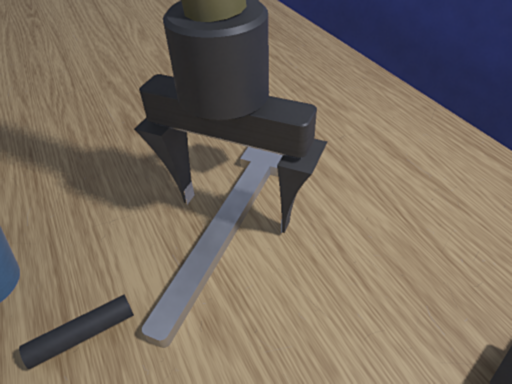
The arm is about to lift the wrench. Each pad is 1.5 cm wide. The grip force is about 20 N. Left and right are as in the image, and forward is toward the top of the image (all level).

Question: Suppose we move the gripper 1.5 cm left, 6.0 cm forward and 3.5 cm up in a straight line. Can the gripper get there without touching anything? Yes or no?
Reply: Yes
